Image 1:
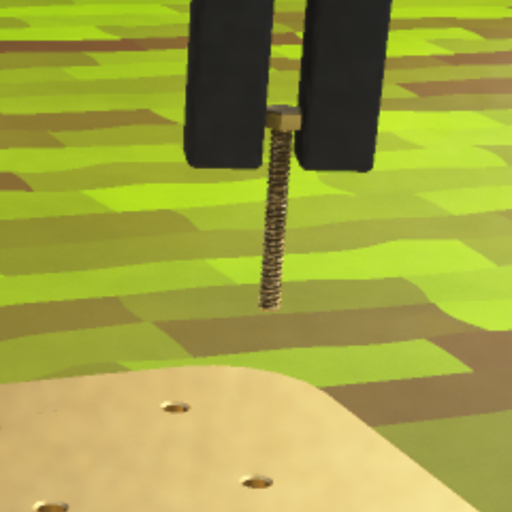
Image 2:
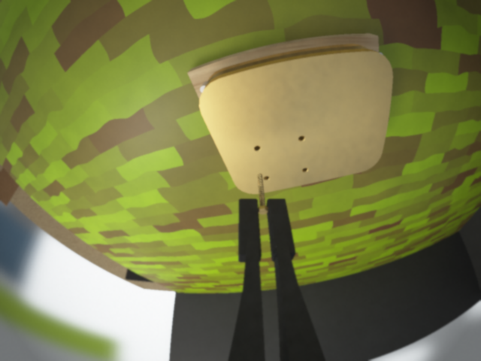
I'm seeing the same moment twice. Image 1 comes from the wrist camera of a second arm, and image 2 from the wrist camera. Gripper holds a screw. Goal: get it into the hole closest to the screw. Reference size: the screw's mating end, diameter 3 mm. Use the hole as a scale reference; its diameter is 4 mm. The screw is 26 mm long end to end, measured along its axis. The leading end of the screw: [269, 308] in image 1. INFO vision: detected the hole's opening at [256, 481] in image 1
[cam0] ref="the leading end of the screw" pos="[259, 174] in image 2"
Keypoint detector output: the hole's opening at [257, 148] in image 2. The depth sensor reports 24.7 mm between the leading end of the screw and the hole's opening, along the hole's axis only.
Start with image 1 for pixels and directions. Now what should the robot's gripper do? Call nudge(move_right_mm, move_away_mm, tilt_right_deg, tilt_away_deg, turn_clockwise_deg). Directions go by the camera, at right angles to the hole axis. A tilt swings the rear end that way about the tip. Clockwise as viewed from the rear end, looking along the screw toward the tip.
nudge(-0.1, -0.3, 0, 0, 0)
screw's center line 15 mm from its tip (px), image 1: [277, 194]
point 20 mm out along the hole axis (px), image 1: [265, 343]
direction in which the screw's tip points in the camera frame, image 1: [-0.06, 0.85, 0.52]
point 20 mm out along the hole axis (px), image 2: [259, 169]
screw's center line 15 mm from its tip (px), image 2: [261, 195]
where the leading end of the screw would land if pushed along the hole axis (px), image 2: [257, 148]
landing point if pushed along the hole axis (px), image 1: [257, 480]
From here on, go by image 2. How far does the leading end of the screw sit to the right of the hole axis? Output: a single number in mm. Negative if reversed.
0
